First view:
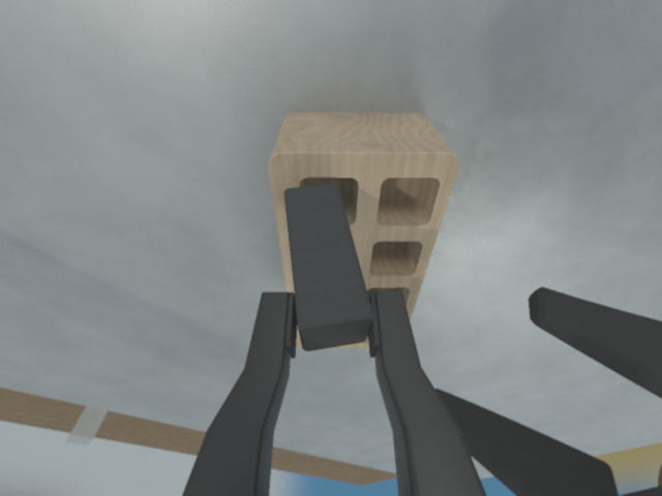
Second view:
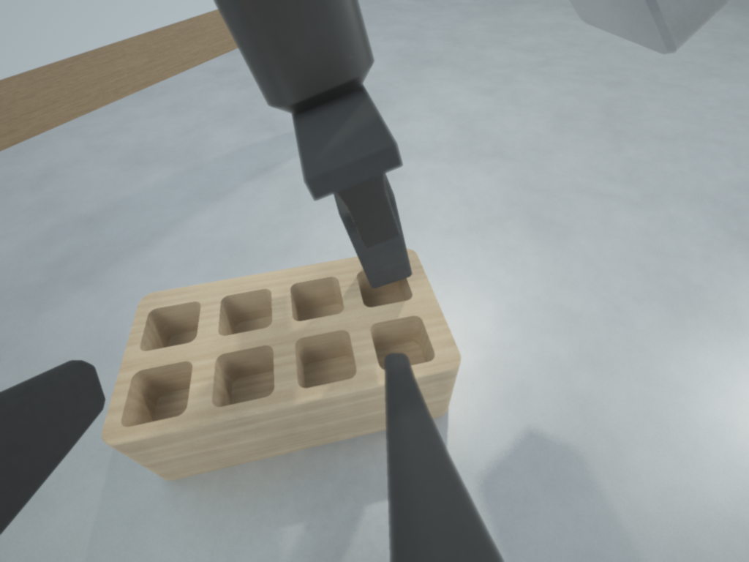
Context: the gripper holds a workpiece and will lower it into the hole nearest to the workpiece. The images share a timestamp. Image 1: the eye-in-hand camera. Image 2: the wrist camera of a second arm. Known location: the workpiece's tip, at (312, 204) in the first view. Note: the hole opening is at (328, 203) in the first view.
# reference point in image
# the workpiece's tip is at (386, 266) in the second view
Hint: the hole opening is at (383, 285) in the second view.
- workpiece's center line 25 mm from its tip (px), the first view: (320, 250)
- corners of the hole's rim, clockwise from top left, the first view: (298, 177), (359, 177), (355, 225), (302, 225)
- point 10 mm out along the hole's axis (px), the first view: (329, 215)
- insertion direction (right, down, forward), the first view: [-0.01, -0.66, 0.75]
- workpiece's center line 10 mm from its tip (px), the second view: (383, 255)
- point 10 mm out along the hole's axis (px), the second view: (383, 272)
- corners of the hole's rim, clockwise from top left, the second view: (355, 272), (401, 264), (414, 299), (364, 308)
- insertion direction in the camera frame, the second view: [0.03, 0.68, 0.73]
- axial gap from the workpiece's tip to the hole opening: 6 mm
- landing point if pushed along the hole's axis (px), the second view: (387, 274)
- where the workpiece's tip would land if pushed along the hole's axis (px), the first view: (312, 196)
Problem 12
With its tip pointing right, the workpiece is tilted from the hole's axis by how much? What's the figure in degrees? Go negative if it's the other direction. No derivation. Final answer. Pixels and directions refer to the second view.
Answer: 10
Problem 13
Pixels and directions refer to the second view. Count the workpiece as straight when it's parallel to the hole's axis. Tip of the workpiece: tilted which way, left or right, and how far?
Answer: 10° to the right
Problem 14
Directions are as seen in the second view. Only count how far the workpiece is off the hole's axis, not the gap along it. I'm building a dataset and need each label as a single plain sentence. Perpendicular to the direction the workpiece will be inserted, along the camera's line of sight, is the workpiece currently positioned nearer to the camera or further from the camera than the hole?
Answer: It is positioned further from the camera.
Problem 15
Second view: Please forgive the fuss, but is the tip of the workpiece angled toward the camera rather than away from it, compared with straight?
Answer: No
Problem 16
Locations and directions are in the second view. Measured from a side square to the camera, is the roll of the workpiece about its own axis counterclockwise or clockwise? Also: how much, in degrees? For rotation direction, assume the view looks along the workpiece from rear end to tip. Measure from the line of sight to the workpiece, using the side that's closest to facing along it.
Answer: 0 degrees
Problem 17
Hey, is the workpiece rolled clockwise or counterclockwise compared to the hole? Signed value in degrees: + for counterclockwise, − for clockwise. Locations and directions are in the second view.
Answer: 1
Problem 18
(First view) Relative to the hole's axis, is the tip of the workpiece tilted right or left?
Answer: left
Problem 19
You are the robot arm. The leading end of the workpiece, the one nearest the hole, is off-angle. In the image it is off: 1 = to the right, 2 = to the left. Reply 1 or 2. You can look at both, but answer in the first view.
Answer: 2
